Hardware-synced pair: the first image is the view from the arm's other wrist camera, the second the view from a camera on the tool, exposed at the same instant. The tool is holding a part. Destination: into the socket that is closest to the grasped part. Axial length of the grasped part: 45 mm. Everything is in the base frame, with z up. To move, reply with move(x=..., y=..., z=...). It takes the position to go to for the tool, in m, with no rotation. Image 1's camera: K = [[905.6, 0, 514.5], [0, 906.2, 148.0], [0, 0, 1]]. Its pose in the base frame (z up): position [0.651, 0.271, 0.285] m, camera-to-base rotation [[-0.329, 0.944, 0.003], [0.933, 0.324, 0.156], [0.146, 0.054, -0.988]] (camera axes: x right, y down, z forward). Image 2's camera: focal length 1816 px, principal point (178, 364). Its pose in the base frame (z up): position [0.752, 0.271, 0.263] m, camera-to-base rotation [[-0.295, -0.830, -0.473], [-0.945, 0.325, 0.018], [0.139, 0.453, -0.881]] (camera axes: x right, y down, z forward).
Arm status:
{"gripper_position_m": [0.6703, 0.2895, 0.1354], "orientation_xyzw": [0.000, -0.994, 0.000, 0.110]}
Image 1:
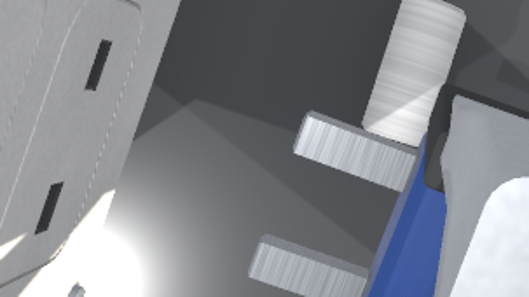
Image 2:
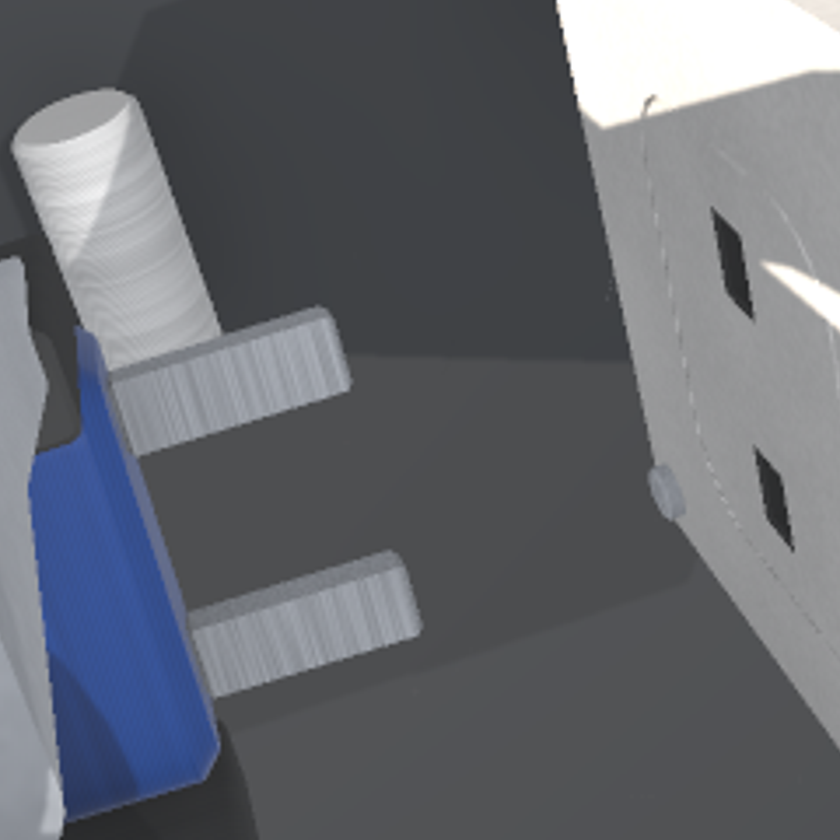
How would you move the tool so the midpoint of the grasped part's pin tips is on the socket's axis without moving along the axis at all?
move(x=0.6707, y=0.2895, z=0.1420)
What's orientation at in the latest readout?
[0.000, -0.994, 0.000, 0.110]
